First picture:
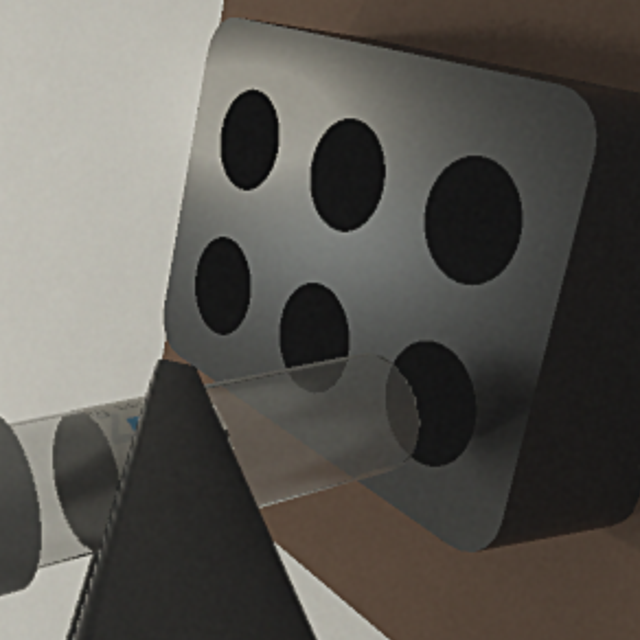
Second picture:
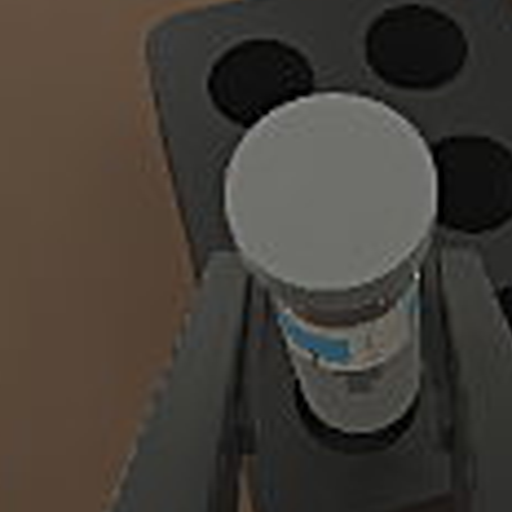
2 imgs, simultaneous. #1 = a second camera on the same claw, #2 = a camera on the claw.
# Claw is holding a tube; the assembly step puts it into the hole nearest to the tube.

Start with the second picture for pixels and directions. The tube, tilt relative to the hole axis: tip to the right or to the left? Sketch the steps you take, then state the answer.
Tip at [360, 372]
50 mm back along its center line: [339, 243]
If it were straight, that would be at [378, 211]
The difference has a component of 35.0 px to the left
At about 9.44 px/mm, that's 35.0 / 9.44 = 3.7 mm
Its rear end leans asin(3.7 / 50) = 4° that way, so its tip points to the right
Answer: Right
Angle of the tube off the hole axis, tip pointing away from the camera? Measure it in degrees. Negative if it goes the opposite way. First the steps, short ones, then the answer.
If it were straight, the tube would be seen about 20° from end-on
It's seen about 15° from end-on
Its rear end leans 20 - 15 = 5° nearer to the camera, so its tip points further from the camera
Answer: +5
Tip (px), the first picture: [380, 410]
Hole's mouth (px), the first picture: [428, 403]
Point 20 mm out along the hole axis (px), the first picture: [324, 411]
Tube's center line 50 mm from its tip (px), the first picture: [69, 484]
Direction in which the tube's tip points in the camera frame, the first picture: [0.83, -0.09, 0.55]
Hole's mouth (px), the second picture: [357, 391]
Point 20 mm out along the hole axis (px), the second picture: [362, 341]
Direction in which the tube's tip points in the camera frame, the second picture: [0.03, 0.51, 0.86]
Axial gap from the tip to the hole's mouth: 10.3 mm
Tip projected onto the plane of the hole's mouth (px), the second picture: [357, 397]
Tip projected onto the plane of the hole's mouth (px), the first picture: [432, 406]
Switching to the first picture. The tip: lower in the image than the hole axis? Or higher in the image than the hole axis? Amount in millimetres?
Lower, 0.5 mm
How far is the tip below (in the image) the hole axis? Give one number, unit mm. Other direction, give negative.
+0.5
